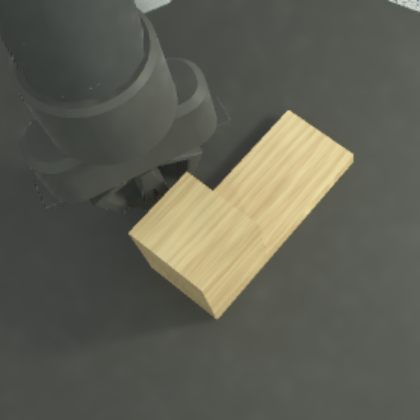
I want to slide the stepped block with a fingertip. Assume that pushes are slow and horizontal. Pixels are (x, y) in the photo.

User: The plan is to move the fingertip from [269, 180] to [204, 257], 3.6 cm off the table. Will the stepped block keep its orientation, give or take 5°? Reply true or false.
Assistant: false
